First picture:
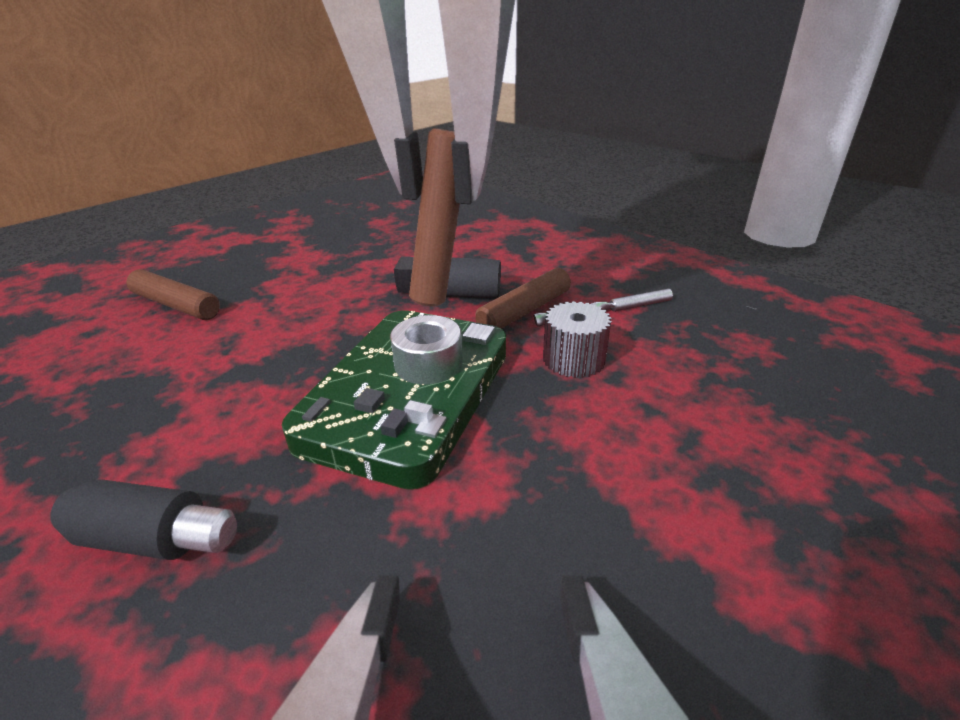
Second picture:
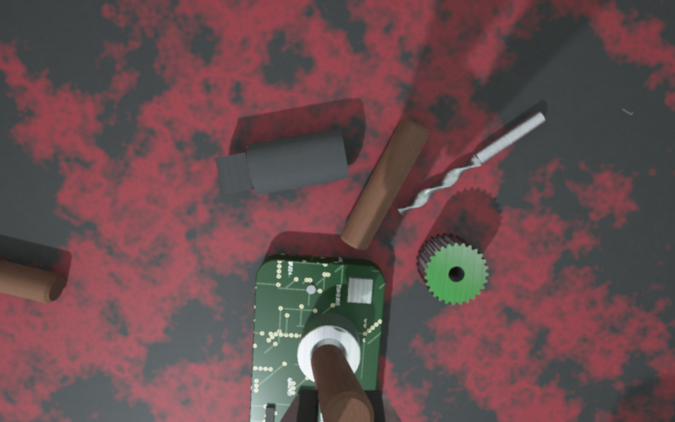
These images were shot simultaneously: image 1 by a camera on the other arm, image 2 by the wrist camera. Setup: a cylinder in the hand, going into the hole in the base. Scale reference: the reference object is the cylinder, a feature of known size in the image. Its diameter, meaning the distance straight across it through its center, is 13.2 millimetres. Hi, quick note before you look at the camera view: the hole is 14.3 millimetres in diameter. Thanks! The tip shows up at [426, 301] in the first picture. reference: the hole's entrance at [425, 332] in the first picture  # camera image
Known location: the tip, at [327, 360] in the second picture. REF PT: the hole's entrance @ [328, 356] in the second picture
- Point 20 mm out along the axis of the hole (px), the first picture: [421, 283]
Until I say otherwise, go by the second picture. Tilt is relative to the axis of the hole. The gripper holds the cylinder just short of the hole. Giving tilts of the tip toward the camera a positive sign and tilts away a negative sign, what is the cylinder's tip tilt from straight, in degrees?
-13.4°
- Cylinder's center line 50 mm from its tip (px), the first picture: [446, 155]
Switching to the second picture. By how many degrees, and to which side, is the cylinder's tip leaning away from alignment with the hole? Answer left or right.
6.5 degrees, left
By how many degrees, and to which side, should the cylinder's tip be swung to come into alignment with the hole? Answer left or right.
6.5 degrees, right
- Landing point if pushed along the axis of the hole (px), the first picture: [429, 327]
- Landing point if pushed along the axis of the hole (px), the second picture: [328, 347]
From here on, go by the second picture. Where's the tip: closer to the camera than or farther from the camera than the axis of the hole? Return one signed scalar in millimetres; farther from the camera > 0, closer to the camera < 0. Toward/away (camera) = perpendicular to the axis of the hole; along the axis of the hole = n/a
-3.7
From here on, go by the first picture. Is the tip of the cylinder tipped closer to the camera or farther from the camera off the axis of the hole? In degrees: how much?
Closer, 9.0 deg
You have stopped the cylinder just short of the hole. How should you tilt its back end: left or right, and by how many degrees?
Left, 11.8°
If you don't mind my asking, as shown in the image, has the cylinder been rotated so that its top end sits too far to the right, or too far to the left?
Its top end sits 11.8° too far to the right.
